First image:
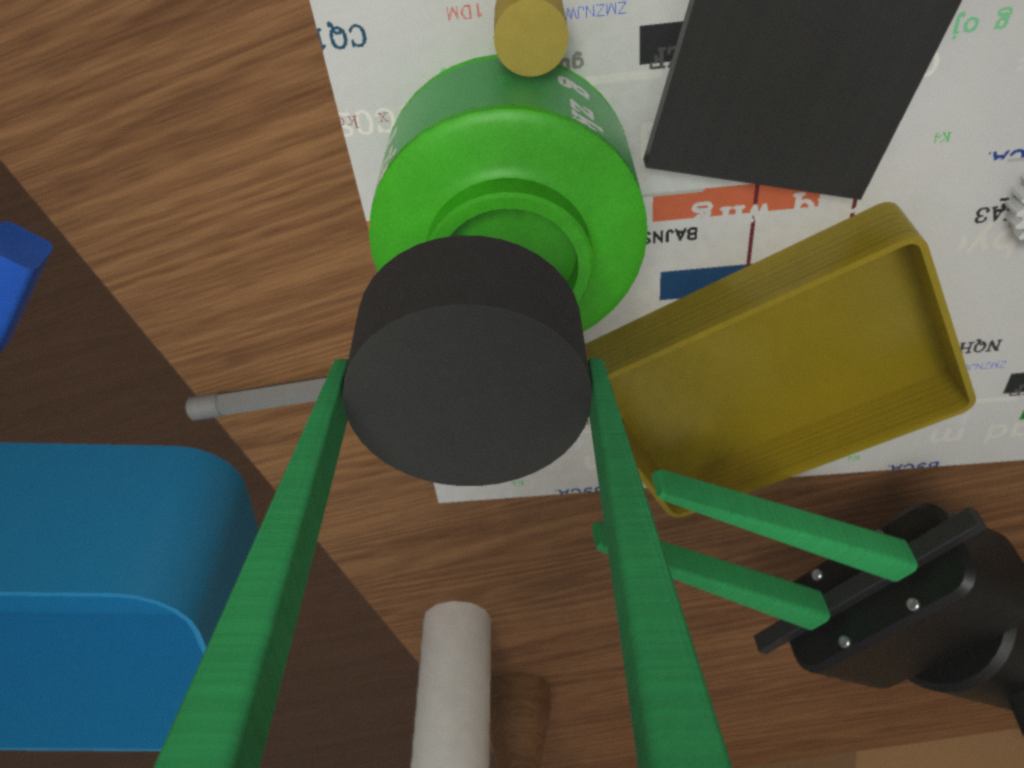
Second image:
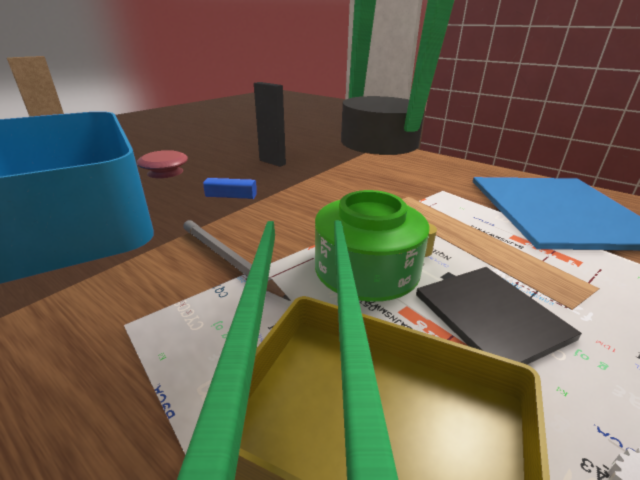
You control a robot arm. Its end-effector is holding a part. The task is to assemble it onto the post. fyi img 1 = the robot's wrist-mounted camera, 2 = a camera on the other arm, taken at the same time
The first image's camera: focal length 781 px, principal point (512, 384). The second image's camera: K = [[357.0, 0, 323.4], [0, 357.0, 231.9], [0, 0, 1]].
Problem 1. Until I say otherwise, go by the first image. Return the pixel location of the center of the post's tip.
(508, 270)
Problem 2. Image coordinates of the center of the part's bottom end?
(470, 331)
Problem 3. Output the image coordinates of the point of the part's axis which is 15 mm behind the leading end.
(469, 371)
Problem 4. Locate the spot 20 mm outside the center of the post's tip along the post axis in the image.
(509, 311)
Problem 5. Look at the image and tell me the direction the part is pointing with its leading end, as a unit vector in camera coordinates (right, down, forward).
[-0.02, -0.67, 0.75]
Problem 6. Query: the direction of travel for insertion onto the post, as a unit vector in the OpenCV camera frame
[-0.01, -0.67, 0.75]
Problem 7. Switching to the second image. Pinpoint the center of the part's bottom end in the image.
(379, 142)
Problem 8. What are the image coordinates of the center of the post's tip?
(373, 203)
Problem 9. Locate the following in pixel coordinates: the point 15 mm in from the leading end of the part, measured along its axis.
(381, 121)
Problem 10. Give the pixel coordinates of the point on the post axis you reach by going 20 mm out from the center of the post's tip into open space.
(375, 177)
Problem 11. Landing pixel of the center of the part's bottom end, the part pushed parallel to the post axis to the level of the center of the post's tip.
(374, 195)
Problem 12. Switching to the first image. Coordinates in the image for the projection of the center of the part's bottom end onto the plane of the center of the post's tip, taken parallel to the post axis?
(474, 242)
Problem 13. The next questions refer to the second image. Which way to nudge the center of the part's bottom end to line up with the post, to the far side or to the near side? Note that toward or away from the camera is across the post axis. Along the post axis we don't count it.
near side
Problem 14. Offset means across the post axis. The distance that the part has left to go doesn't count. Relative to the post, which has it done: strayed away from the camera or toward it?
away
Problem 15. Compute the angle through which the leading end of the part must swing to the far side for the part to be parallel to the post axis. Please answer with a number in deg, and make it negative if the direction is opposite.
-1
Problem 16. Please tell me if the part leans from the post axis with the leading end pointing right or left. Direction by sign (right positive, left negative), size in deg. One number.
-1
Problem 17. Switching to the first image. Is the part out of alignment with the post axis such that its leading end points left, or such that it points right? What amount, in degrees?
1 degree left
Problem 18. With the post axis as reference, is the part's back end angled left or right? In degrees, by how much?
1 degree right
